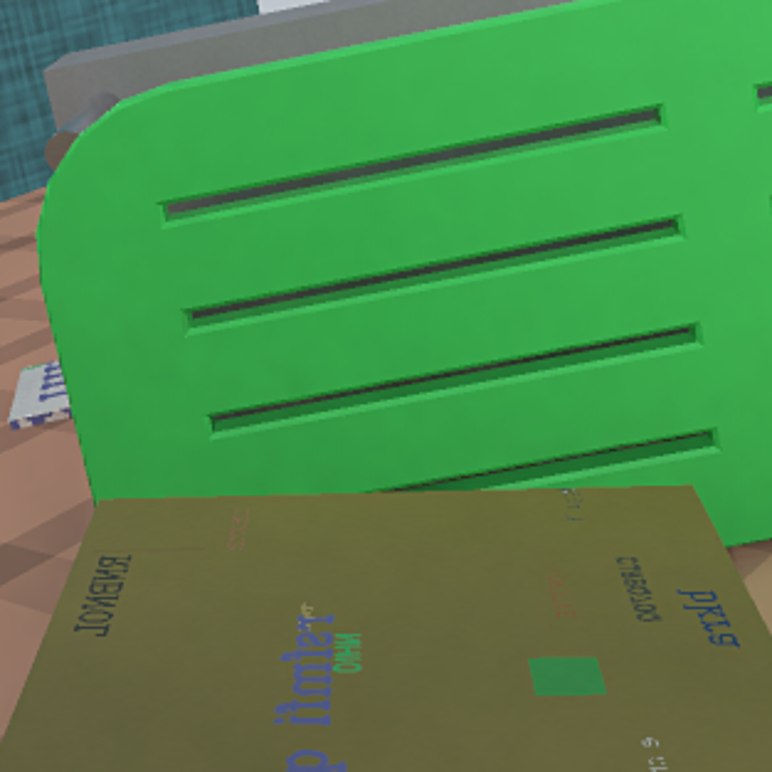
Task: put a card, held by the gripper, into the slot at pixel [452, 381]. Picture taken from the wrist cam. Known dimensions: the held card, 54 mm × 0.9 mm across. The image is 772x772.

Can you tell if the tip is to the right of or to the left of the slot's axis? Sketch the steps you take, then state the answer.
Tip at [393, 495], slot at [452, 381]
Gap along the axis ≈ 33.4 mm
Pushed straight in, it lands at [383, 379]
Its miss has a component of 67.1 px left
Scale that way ≈ 8.98 px/mm
Offset = 67.1 / 8.98 = 7.5 mm
=> Left

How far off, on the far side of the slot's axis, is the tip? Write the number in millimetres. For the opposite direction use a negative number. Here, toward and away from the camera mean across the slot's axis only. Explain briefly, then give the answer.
Tip at [393, 495], slot at [452, 381]
Gap along the axis ≈ 33.4 mm
Pushed straight in, it lands at [383, 379]
Its miss has a component of 11.9 px to the near side
Scale that way ≈ 8.57 px/mm
Offset = 11.9 / 8.57 = 1.4 mm
=> -1.4

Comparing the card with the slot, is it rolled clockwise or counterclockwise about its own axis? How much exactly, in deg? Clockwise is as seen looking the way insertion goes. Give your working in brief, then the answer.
Across its tip, its midline runs from [114, 502] to [676, 489]
Matched to the slot, that would run from [121, 544] to [673, 446]
So it's rolled about 9° clockwise
=> 9° clockwise
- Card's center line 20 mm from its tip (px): [398, 594]
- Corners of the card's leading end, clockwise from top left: [114, 497], [676, 484], [676, 493], [115, 507]
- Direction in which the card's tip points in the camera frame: [0.03, -0.20, 0.98]
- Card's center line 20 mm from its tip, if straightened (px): [402, 594]
